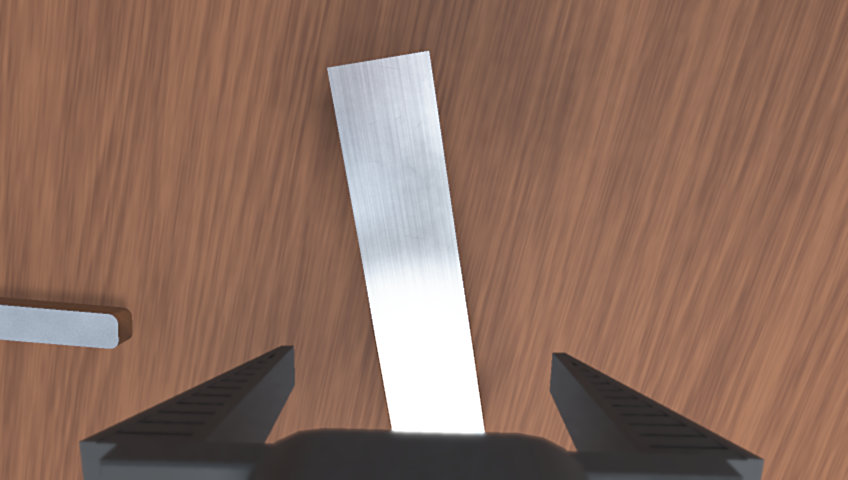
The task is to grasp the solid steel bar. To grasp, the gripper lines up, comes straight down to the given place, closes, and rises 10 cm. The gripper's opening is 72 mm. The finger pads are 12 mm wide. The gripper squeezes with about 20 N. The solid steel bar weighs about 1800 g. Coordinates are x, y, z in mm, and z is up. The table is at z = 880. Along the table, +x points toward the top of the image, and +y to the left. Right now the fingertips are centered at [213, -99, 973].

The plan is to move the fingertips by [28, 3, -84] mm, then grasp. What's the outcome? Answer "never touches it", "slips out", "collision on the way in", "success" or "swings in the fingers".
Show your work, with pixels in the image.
Open fingertips: [339, 227] and [496, 231]
Their height above the table: 9 mm
Way in: clear.
The fingers overlap it by 22 mm from their tips.
Width at the pads: 42 mm
Once gripped, the pads press on it about 10° from head-on.
Weight: about 1800 g
Center of mass: [416, 281], 23 mm horizontally from the middle of where it's gripped
That's more twist than the pads can resist.
Answer: swings in the fingers
